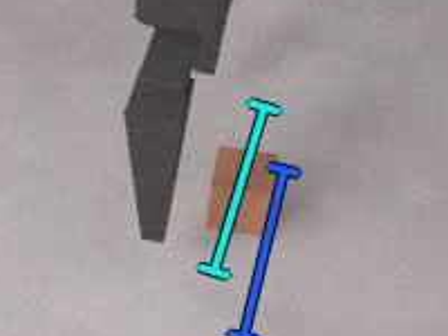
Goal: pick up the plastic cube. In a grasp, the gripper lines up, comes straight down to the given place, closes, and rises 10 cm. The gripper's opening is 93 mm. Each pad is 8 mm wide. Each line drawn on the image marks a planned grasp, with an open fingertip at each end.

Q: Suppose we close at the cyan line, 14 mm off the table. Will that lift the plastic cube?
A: Yes
